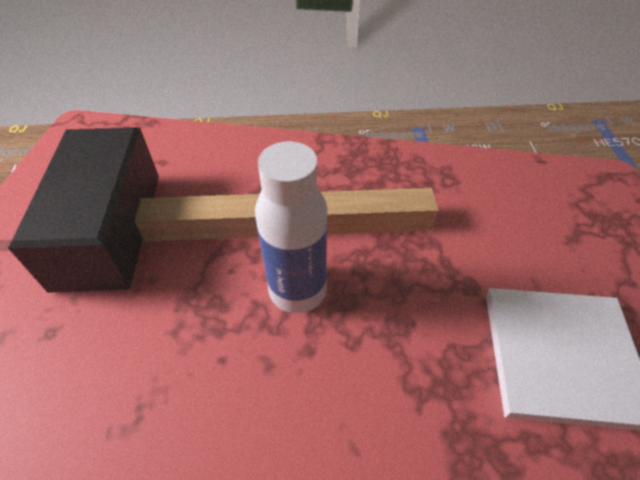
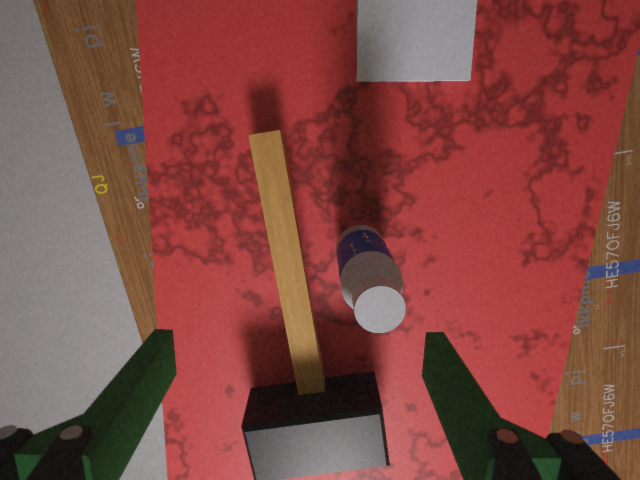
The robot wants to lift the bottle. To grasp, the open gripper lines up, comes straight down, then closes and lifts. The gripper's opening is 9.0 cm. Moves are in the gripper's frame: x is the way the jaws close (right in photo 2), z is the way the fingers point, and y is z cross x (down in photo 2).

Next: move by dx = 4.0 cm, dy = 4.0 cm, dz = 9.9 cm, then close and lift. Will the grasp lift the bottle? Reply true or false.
false

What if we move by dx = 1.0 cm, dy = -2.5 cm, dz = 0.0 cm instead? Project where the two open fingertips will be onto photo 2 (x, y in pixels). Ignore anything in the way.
[197, 287] and [457, 290]

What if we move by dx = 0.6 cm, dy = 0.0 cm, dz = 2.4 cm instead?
[206, 321] and [423, 323]

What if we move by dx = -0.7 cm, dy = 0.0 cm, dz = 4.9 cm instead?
[194, 296] and [384, 298]

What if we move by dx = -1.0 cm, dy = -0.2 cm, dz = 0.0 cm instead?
[147, 346] and [397, 348]
